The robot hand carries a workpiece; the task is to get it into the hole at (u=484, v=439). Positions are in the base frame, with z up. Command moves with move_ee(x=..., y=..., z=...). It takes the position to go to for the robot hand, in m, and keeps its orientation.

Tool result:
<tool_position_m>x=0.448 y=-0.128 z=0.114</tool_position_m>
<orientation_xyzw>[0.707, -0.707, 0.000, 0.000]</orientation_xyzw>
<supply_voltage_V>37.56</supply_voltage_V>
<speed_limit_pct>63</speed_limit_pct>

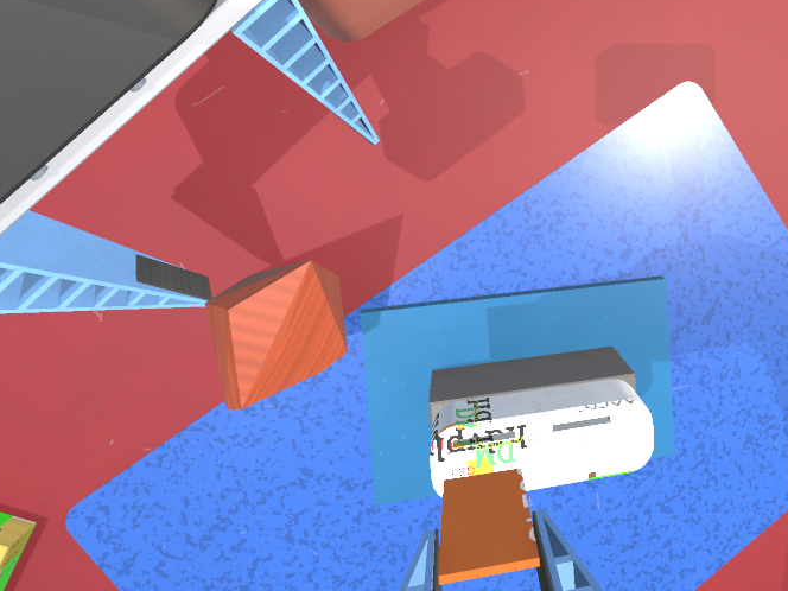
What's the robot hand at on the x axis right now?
0.448 m
